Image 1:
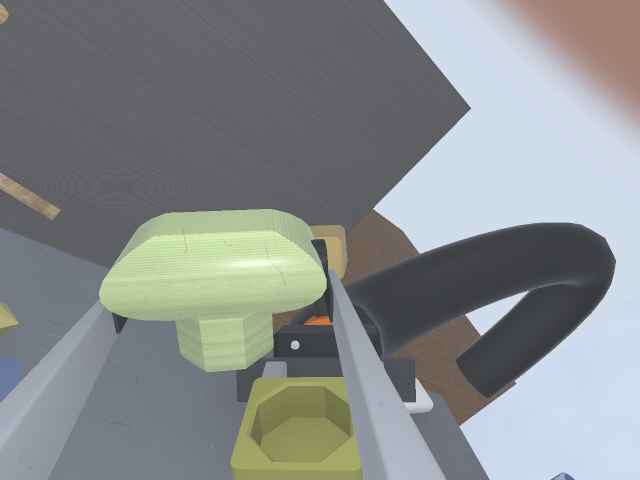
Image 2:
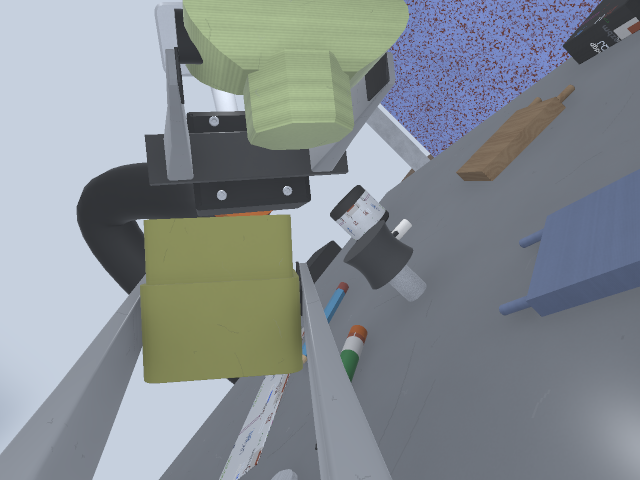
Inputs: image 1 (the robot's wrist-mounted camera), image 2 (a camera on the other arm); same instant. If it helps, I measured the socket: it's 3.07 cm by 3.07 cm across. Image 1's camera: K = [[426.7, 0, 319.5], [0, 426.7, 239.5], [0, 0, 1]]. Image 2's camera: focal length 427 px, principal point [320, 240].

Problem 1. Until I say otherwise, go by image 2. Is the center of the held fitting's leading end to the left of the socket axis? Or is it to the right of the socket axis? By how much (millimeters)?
right, 23 mm
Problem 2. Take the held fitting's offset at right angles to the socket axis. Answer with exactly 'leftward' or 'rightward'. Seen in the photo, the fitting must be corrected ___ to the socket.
leftward
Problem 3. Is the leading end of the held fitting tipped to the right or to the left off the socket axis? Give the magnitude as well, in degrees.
right, 3.4°
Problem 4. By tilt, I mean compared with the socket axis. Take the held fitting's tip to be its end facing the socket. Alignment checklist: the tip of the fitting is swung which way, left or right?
right
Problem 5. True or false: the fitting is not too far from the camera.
True
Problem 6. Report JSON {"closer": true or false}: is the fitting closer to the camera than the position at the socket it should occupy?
{"closer": true}
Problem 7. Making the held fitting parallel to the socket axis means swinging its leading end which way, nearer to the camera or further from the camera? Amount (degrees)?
further, 1.4°
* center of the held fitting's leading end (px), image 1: [229, 342]
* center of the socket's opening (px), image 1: [301, 417]
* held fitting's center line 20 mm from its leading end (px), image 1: [223, 288]
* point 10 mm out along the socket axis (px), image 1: [299, 392]
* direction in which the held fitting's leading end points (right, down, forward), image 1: [-0.01, 0.91, 0.41]
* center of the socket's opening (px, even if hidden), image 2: [226, 220]
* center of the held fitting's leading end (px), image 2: [301, 137]
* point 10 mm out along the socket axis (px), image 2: [224, 187]
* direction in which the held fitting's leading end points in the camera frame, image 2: [0.11, 0.99, -0.02]
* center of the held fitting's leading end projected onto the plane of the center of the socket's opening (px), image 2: [304, 215]
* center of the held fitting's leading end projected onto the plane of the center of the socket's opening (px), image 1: [237, 396]
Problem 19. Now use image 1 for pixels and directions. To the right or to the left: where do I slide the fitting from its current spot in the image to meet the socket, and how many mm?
To the right, 20 mm
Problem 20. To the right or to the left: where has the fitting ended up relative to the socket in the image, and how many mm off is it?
To the left, 20 mm
